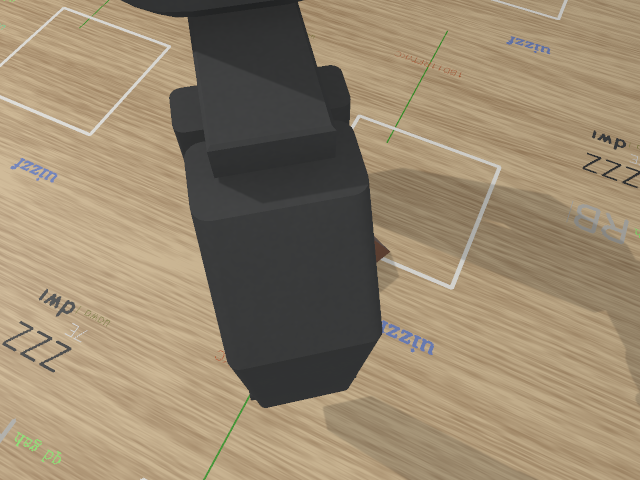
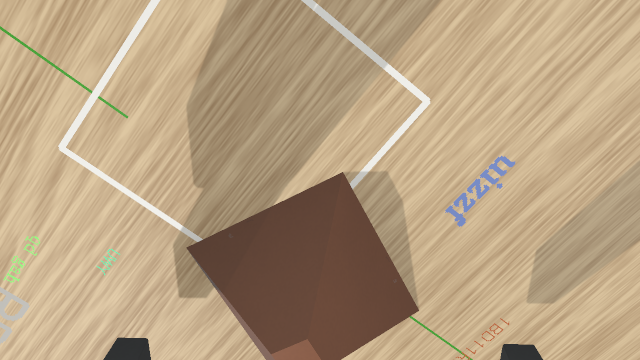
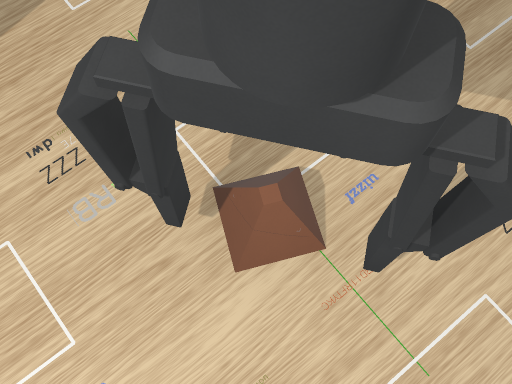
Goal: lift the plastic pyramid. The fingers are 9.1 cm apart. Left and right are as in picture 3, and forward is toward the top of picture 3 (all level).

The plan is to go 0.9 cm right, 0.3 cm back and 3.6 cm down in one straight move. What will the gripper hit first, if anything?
The table
